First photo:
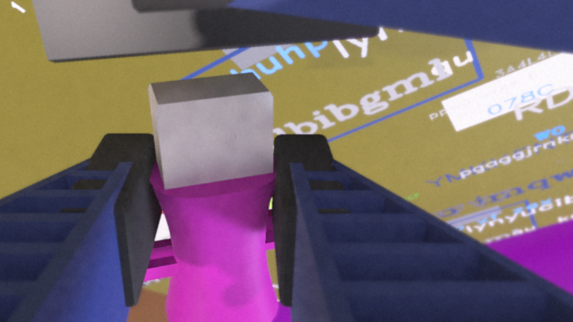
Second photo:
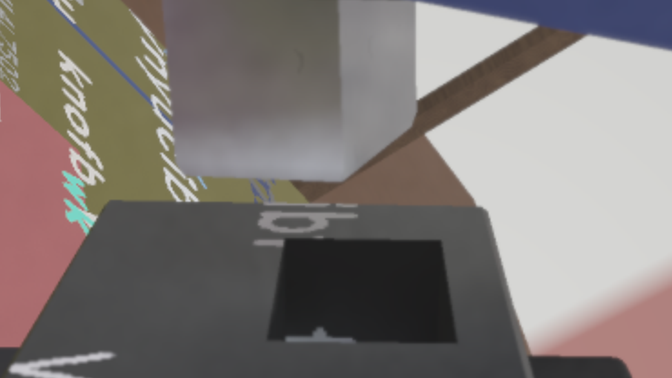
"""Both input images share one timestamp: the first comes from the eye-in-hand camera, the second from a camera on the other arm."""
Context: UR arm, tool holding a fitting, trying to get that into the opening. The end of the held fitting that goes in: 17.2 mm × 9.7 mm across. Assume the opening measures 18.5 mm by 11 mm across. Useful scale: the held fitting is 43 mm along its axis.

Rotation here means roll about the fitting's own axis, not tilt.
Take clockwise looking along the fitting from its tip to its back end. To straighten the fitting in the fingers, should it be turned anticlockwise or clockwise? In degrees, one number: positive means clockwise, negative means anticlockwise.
15

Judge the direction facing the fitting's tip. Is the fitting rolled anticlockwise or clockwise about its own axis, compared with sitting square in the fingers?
anticlockwise

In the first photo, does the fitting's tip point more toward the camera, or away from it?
toward
